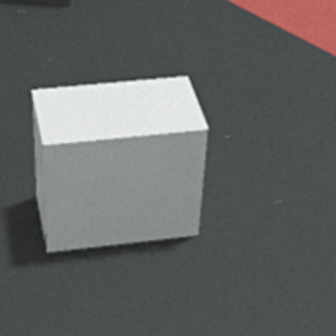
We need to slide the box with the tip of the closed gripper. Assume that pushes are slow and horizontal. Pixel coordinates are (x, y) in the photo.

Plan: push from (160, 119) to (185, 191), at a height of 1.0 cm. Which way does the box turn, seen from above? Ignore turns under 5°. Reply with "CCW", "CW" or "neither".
CW
